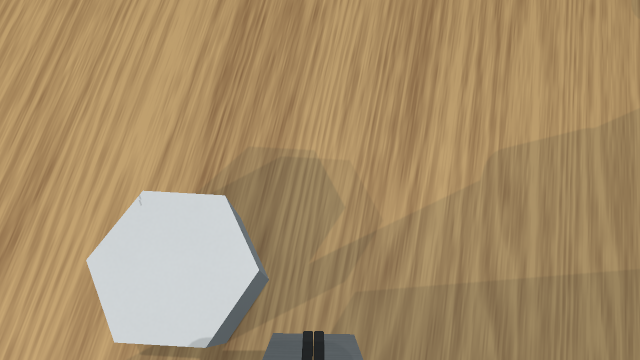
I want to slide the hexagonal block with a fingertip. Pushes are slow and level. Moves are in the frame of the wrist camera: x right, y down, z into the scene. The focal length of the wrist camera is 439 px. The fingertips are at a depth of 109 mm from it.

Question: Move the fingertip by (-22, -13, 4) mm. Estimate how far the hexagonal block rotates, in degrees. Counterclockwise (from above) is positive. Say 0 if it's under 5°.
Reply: 0
